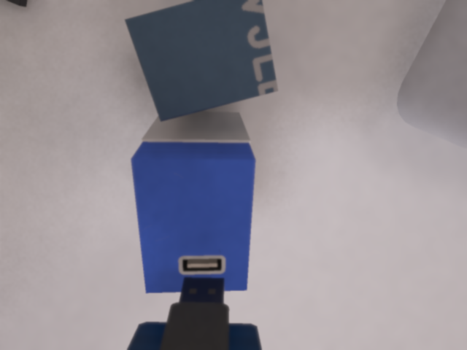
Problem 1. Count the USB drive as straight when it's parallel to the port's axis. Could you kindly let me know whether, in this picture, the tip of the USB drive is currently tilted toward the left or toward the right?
The tip is tilted toward the right.

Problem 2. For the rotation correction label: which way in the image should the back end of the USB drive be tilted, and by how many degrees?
Right, 4°

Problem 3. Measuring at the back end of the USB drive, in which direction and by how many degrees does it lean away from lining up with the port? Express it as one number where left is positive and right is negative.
+4°

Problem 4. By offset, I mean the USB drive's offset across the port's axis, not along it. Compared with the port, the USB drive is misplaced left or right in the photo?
Right

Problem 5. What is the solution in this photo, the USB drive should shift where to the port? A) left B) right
A
